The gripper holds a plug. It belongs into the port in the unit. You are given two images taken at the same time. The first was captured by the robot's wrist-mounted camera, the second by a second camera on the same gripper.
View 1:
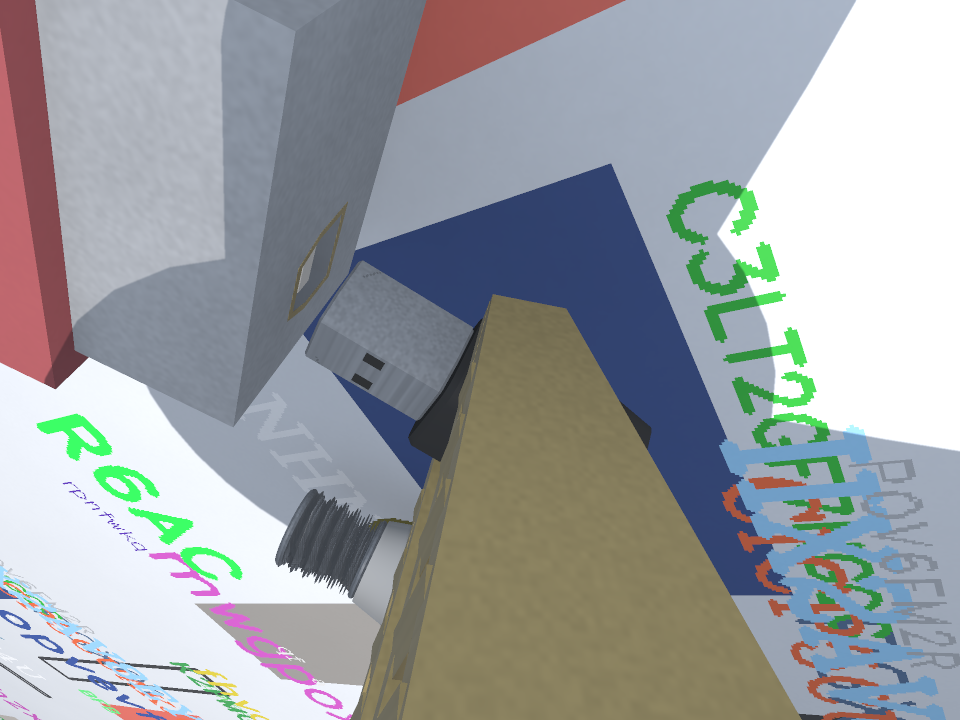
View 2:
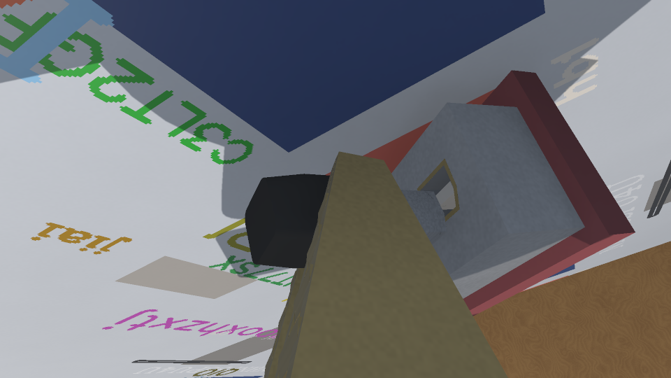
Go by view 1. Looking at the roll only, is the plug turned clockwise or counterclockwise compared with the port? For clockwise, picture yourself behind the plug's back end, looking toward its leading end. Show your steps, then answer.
Across its leading end, its midline runs from (310, 338) to (347, 285)
Matched to the port, that would run from (311, 336) to (347, 287)
So it's rolled about 5° counterclockwise
=> Counterclockwise
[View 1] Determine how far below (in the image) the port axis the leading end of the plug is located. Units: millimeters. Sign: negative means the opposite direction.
+3.0
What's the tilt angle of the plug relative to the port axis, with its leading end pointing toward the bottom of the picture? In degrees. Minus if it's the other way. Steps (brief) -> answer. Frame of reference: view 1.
Leading end at (329, 310)
10 mm back along its center line: (425, 367)
If it were straight, that would be at (430, 360)
The difference has a component of 9.0 px toward the bottom of the picture
At about 11.03 px/mm, that's 9.0 / 11.03 = 0.8 mm
Its back end leans asin(0.8 / 10) = 5° that way, so its leading end points toward the top of the picture
=> -5
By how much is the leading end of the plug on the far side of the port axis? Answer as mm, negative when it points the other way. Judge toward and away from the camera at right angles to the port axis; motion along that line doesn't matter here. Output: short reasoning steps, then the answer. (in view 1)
View 1: leading end at (329, 310), port at (316, 267)
View 2: leading end at (429, 222), port at (439, 196)
Let g be the gap along the axis, d the offset away from view 1's camera, and s the offset downward in view 1
s ≈ 3.0 mm
In view 1 it looks 2.7 mm out along the axis: 0.98 g + 0.22 d = 2.7
In view 2 it looks 4.4 mm across the axis (down is positive): -0.96 d + 0.28 s = 4.4
Solving: g = 3.6 mm, d = -3.7 mm
=> -3.7
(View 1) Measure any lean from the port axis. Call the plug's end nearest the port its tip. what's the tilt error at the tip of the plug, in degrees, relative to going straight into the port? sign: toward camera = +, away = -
+5°
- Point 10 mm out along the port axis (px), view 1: (410, 314)
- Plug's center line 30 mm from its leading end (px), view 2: (264, 221)
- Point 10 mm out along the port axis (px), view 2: (390, 198)
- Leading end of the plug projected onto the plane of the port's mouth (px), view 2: (446, 221)
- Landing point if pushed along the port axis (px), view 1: (292, 292)
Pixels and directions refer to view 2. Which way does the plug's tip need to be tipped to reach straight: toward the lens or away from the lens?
Toward the lens, by 6°.
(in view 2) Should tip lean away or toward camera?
toward
